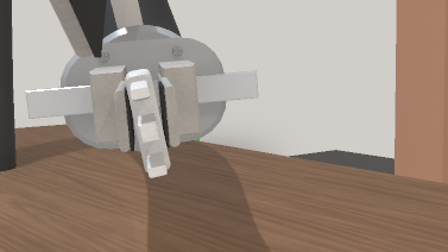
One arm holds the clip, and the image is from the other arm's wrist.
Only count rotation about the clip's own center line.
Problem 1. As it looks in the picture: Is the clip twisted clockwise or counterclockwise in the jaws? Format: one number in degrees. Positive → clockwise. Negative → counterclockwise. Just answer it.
-6.8
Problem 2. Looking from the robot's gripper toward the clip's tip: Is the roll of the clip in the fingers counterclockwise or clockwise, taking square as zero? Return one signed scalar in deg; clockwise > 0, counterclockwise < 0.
6.8
